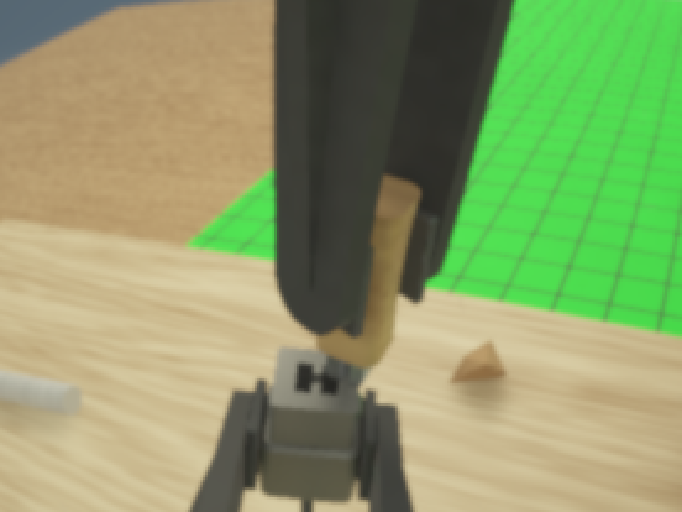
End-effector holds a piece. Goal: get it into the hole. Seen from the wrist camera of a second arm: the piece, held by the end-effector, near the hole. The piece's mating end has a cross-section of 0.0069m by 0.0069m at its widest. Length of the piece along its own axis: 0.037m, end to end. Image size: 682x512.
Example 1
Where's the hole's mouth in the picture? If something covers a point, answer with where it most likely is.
(317,378)
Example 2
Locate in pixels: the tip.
(350,374)
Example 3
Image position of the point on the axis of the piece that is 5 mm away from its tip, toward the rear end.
(353,354)
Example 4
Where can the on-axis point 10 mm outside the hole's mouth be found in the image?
(321,334)
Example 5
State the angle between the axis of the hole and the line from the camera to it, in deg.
46 degrees
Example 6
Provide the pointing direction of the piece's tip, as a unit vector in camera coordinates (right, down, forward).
[-0.09, 0.73, 0.68]
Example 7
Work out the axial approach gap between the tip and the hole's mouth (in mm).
0.3 mm
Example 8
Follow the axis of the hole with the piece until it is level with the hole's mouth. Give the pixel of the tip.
(350,375)
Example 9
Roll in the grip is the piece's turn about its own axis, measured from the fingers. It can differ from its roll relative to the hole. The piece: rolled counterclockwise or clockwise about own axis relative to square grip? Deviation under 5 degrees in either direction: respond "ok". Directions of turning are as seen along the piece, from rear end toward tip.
counterclockwise
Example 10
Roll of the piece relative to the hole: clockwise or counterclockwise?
clockwise
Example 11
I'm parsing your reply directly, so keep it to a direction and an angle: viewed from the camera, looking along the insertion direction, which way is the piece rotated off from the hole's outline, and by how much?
clockwise 22°
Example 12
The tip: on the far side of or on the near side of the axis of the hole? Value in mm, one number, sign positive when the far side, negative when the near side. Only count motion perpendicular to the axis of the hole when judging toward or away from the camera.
1.7
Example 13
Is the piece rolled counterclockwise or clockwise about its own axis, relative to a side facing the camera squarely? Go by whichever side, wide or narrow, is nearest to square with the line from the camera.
clockwise
